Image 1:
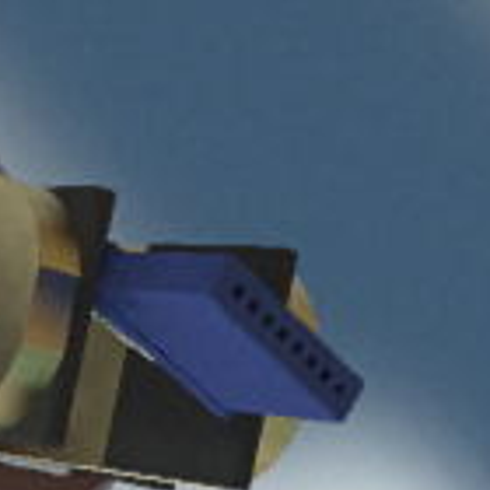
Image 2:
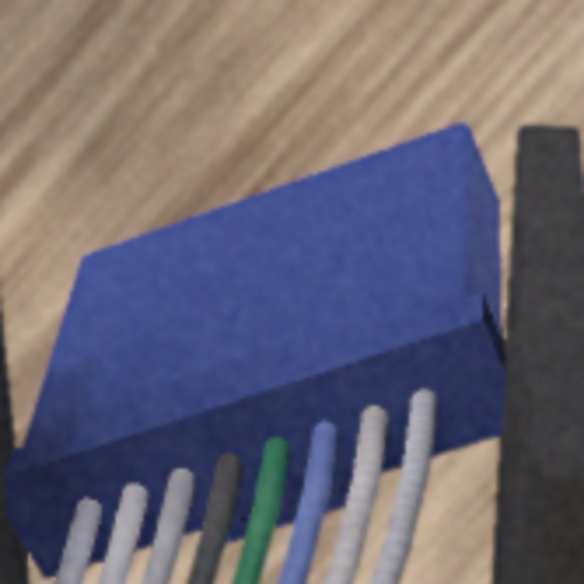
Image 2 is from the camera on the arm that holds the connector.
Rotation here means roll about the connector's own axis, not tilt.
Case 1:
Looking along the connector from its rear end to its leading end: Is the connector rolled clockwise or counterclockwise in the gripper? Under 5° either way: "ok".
Counterclockwise
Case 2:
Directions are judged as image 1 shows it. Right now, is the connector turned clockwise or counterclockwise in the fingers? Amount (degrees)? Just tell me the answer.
Clockwise, 23°
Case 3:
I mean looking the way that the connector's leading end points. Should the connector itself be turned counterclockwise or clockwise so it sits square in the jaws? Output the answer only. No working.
Clockwise
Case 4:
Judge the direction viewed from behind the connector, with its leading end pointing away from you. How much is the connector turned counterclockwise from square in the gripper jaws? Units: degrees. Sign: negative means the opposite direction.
23
